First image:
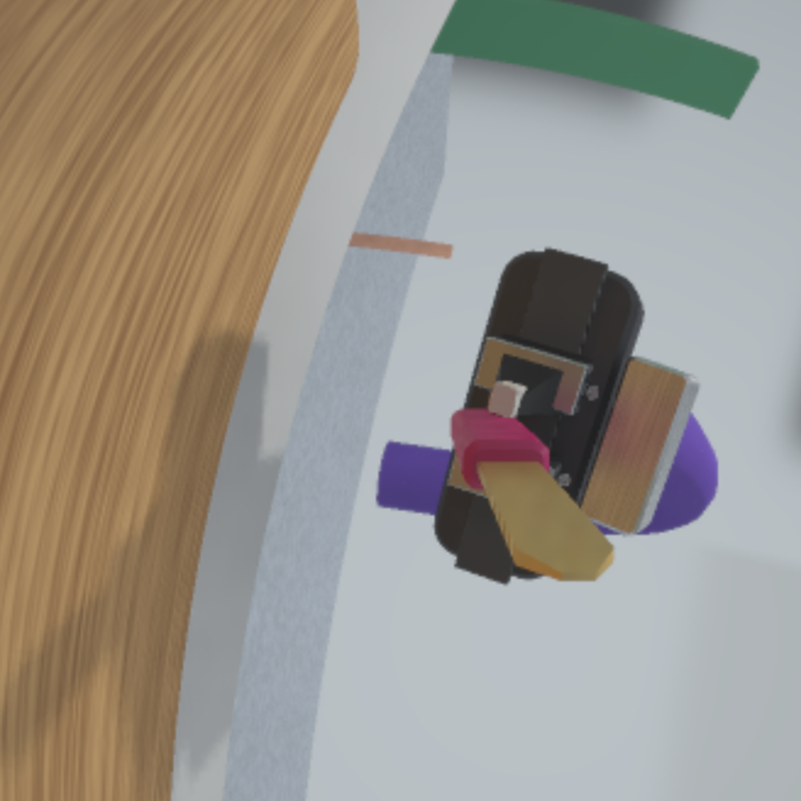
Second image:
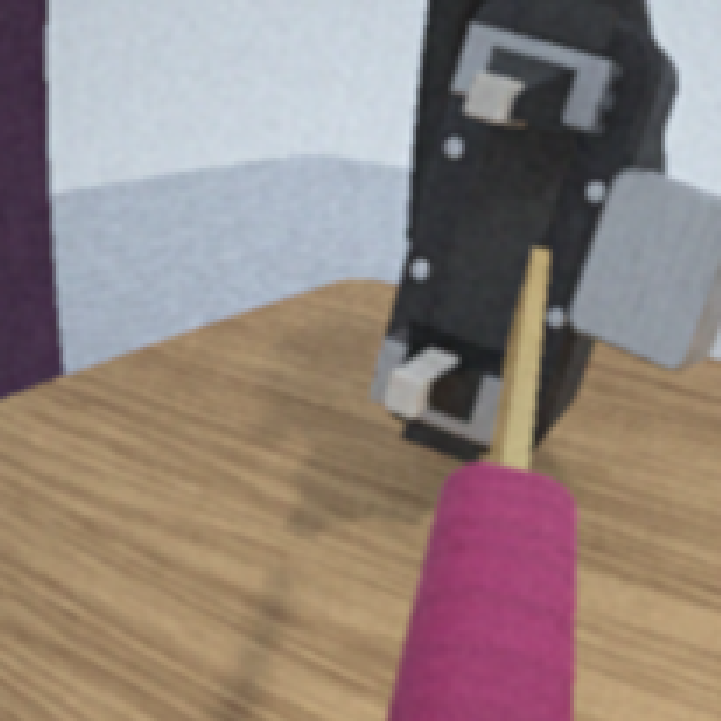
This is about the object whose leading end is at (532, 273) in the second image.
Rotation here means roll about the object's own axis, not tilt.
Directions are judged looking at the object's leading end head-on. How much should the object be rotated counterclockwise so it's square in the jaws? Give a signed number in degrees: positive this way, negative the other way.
-14

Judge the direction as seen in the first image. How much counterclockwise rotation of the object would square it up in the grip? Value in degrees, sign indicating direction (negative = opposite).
-14

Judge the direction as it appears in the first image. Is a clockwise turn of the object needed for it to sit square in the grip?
Yes

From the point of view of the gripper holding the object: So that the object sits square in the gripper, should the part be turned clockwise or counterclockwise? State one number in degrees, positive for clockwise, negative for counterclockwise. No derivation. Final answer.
-14
